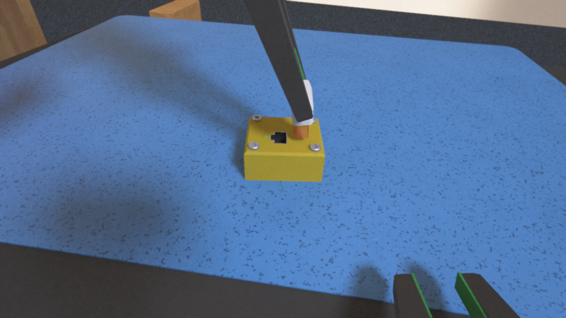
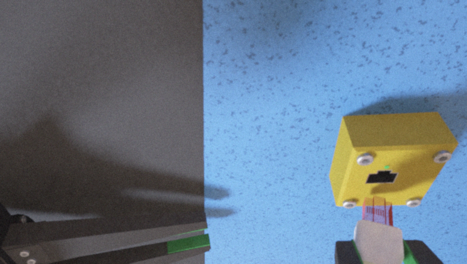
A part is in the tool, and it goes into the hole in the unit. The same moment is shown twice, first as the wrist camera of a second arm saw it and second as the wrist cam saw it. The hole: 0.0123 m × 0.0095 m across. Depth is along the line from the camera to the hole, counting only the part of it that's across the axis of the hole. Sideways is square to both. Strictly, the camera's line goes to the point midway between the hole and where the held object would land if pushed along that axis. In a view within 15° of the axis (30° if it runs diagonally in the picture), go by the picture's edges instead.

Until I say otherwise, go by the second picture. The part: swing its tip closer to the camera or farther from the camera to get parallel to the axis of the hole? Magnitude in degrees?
Closer, 12 degrees

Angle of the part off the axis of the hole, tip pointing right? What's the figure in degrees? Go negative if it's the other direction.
+13

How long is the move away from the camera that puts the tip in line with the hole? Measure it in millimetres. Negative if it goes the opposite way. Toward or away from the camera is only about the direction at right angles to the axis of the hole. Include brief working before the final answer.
The second picture: tip at [376, 203], hole at [381, 178]
The first picture: tip at [302, 131], hole at [280, 137]
Let g be the gap along the axis, d the offset away from the second picture's camera, and s the offset to the right in the second picture
s ≈ -5.7 mm
In the second picture it looks 10.8 mm out along the axis: 0.84 g + 0.54 d + 0.01 s = 10.8
In the first picture it looks 12.9 mm across the axis (right is positive): 0.91 d - 0.43 s = 12.9
Solving: g = 5.5 mm, d = 11.5 mm
Answer: -11.5

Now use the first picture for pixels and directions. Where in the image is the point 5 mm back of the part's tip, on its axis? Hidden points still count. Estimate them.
[302, 125]

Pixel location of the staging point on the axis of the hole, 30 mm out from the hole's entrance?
[282, 92]

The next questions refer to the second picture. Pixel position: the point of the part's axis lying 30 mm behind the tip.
[377, 261]

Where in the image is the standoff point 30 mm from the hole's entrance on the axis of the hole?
[405, 241]

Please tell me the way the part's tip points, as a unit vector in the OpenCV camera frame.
[0.33, -0.62, 0.71]

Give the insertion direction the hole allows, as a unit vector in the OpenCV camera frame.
[0.03, -0.71, 0.70]

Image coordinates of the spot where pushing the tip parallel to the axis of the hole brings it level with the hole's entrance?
[373, 193]

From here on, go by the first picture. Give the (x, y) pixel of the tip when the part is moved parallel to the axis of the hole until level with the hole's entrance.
[301, 138]

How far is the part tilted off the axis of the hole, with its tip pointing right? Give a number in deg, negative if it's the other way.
+5
